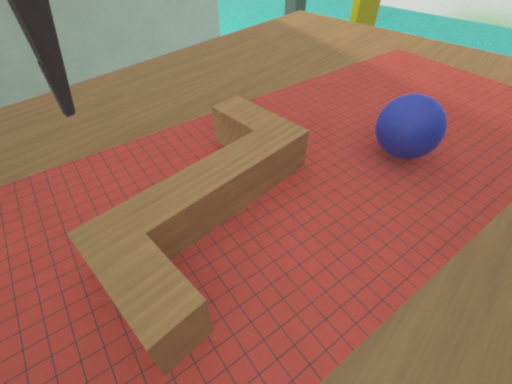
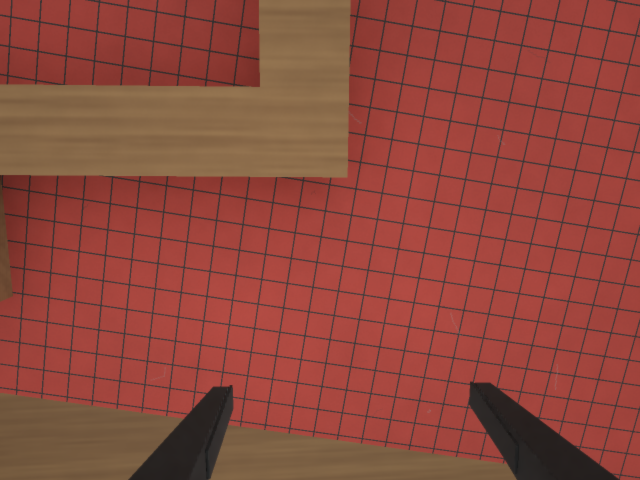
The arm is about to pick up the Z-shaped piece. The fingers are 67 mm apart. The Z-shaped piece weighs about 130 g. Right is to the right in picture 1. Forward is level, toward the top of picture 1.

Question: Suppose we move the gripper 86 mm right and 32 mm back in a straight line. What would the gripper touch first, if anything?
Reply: Nothing
